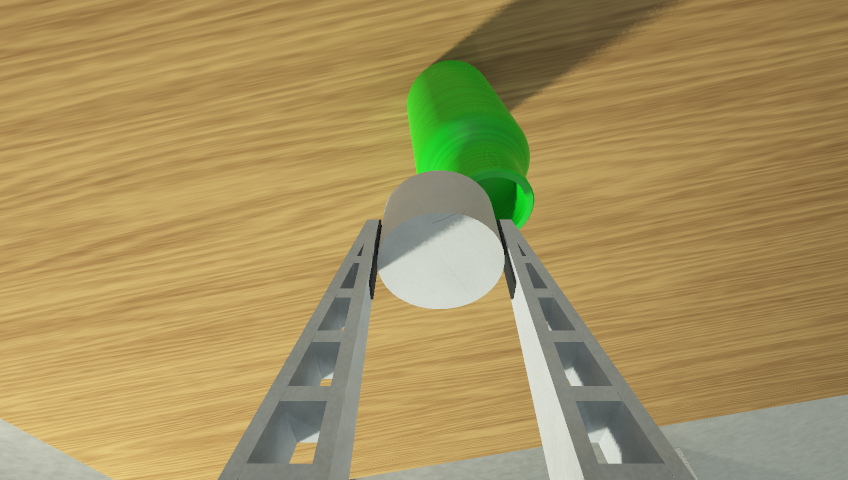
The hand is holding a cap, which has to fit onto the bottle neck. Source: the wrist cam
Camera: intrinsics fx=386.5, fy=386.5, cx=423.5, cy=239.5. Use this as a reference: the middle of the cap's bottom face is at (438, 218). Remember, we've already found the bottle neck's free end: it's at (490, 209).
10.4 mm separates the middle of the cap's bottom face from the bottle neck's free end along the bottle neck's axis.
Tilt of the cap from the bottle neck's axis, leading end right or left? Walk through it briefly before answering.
Leading end at (438, 218)
20 mm back along its center line: (440, 253)
If it were straight, that would be at (445, 254)
The difference has a component of 4.7 px left
At about 3.02 px/mm, that's 4.7 / 3.02 = 1.6 mm
Its rear end leans asin(1.6 / 20) = 5° that way, so its leading end points right
Answer: Right

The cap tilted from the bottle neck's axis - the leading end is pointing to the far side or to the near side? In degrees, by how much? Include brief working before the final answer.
If it were straight, the cap would be seen about 36° from end-on
It's seen about 34° from end-on
Its rear end leans 36 - 34 = 2° to the near side, so its leading end points to the far side
Answer: 2 degrees to the far side

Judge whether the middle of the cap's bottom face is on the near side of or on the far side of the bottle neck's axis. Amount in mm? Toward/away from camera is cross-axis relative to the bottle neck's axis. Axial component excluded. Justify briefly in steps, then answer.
Leading end at (438, 218), bottle neck at (490, 209)
Gap along the axis ≈ 10.4 mm
Pushed straight on, it lands at (435, 203)
Its miss has a component of 22.2 px to the near side
Scale that way ≈ 2.05 px/mm
Offset = 22.2 / 2.05 = 10.8 mm
Answer: 10.8 mm to the near side

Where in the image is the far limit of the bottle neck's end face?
(498, 240)

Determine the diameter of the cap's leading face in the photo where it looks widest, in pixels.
109

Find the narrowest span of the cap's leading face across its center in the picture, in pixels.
90

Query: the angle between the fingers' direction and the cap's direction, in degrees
0

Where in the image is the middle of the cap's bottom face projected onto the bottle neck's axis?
(496, 224)
